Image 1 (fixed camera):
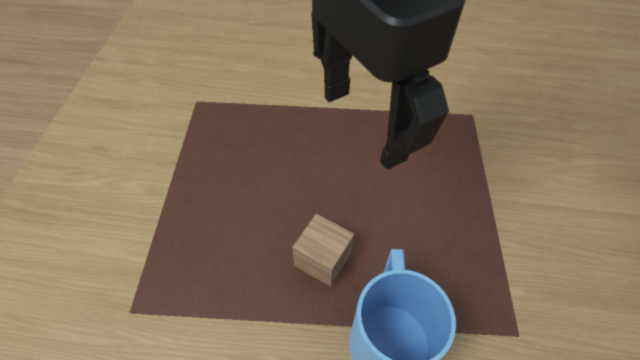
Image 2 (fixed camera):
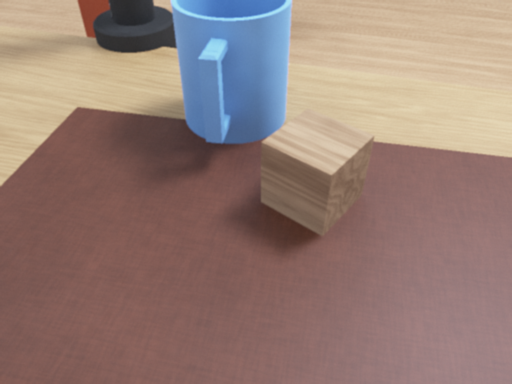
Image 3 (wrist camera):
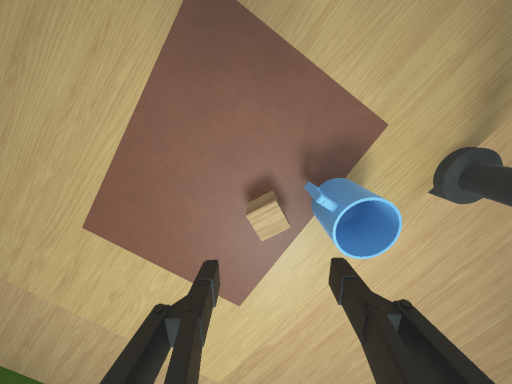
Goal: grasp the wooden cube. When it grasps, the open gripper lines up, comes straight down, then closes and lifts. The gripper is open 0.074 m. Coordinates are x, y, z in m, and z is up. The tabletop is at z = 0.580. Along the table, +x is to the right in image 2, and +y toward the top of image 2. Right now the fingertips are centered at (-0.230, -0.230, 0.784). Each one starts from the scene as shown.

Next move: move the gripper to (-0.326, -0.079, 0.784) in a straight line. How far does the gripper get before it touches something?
All the way

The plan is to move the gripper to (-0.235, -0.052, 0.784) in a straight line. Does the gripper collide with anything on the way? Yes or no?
No

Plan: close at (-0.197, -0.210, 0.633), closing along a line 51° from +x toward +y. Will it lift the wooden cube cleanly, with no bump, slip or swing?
No.
